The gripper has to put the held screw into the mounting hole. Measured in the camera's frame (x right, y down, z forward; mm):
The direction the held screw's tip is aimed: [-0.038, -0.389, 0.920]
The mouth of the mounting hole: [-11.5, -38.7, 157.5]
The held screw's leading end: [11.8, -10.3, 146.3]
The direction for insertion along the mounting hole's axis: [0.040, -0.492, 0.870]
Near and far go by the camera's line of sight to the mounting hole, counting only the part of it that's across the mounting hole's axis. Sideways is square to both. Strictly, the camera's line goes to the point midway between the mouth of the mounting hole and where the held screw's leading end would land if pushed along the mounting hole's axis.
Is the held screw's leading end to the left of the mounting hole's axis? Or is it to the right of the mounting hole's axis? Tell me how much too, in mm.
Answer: right, 26 mm
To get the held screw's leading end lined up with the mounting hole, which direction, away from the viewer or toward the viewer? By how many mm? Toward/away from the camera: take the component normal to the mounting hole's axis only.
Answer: toward, 17 mm
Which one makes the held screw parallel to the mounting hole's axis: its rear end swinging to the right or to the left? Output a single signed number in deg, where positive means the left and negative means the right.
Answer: 4
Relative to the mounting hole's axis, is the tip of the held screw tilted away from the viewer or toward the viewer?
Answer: away
